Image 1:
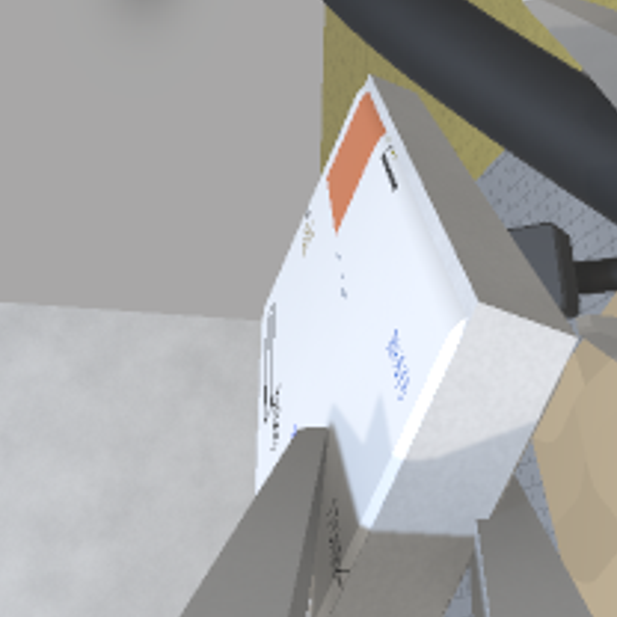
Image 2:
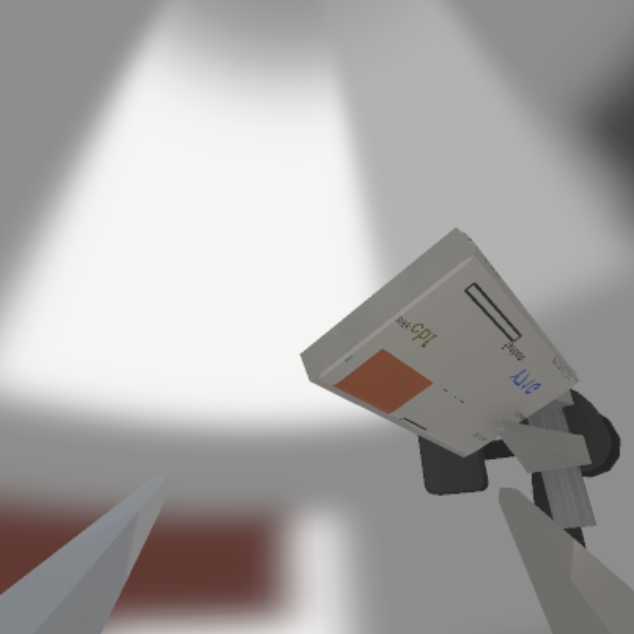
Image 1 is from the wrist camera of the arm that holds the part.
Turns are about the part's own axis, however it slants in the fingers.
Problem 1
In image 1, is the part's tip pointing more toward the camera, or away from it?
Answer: away
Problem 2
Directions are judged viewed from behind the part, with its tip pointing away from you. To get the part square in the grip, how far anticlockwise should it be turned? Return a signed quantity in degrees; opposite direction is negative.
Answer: 22
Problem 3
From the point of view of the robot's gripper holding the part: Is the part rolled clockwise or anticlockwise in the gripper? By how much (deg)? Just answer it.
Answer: 22° clockwise
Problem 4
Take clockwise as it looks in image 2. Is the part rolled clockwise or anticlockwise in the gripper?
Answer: anticlockwise
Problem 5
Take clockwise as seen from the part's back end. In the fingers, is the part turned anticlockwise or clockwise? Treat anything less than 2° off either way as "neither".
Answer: clockwise
